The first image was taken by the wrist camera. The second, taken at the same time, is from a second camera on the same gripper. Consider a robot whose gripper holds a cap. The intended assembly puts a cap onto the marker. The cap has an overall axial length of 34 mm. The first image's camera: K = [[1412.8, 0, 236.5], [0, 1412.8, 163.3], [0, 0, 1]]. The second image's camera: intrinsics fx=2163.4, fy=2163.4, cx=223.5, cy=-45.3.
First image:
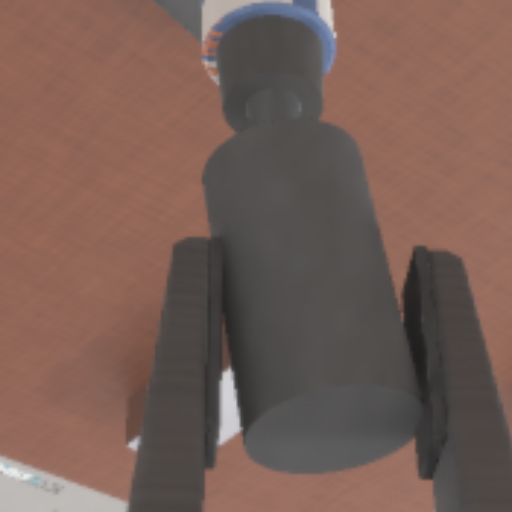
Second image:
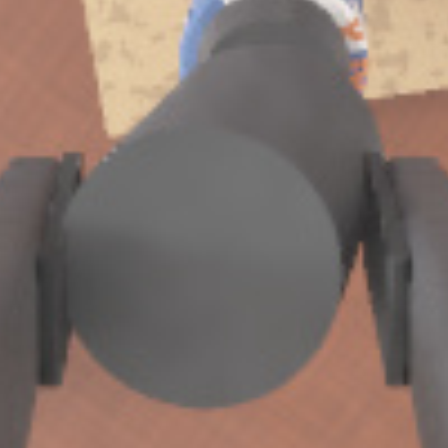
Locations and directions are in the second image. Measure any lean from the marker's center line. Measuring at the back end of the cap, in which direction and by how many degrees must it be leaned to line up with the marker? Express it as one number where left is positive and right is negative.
-7°
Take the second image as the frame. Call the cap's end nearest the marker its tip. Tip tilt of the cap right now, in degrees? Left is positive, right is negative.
-7°
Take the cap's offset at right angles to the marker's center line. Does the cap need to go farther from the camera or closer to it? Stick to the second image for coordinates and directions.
Closer to the camera, by 2.5 mm.
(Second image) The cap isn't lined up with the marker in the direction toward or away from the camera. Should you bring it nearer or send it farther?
Nearer
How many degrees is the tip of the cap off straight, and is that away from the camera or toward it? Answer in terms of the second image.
3°, away from the camera
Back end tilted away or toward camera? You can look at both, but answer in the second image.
toward
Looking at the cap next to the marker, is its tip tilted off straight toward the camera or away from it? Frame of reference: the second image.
Its tip is tilted off away from the camera.
